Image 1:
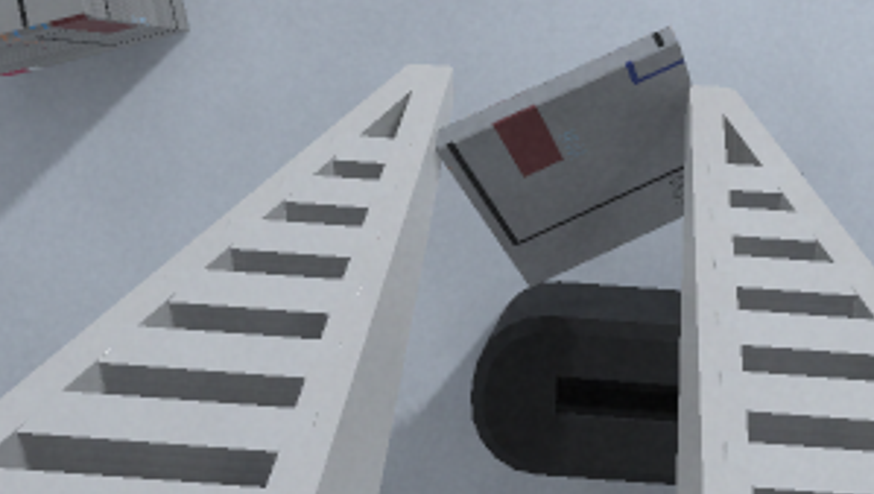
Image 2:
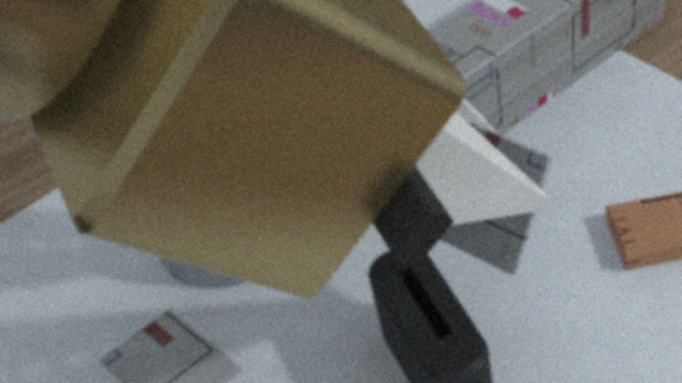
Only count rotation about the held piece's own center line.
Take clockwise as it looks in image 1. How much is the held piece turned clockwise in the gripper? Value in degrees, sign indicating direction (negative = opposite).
-25
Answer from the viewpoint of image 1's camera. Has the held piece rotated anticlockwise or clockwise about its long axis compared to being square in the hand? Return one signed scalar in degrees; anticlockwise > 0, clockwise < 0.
25
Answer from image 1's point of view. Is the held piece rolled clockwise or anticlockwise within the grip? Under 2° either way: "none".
Anticlockwise
